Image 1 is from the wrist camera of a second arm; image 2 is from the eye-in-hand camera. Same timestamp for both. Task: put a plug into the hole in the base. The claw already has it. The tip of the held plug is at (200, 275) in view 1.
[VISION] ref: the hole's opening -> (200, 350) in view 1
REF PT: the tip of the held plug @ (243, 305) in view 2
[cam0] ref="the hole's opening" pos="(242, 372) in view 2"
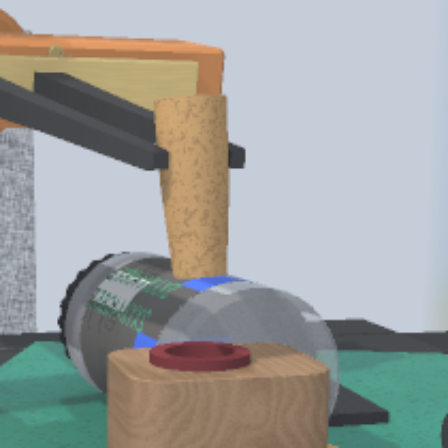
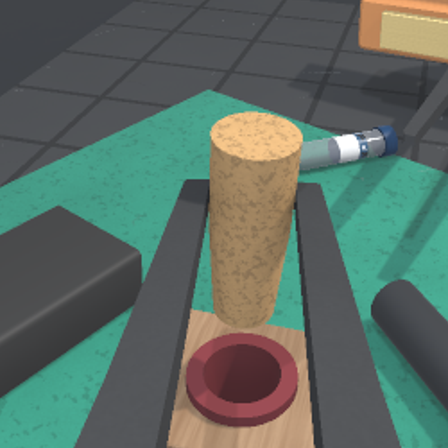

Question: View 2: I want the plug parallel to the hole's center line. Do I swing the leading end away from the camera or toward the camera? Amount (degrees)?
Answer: Toward, 4°

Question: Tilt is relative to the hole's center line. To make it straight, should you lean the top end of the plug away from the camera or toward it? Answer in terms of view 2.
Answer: away

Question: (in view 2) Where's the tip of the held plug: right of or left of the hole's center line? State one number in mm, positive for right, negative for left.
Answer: 0

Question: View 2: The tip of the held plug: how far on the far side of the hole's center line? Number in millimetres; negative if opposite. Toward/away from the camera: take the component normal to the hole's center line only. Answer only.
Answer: 0

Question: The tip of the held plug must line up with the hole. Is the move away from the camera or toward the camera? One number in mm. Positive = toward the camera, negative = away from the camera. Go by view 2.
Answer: 0

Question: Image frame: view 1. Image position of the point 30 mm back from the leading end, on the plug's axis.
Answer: (192, 139)

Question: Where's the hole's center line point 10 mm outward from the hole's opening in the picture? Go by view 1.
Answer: (200, 306)

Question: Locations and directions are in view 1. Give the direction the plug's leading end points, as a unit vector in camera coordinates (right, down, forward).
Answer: [0.06, 0.99, 0.13]

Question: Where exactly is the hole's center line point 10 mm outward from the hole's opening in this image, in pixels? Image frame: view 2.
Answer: (243, 333)

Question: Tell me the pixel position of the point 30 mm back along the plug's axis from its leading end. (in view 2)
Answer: (253, 177)

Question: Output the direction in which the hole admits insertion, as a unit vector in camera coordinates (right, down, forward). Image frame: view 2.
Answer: [-0.03, 0.93, 0.36]

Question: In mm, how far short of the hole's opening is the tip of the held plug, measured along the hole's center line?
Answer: 17 mm

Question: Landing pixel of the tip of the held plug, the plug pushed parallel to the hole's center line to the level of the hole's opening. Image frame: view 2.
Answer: (241, 373)

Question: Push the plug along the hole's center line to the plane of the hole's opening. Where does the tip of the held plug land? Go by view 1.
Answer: (199, 350)
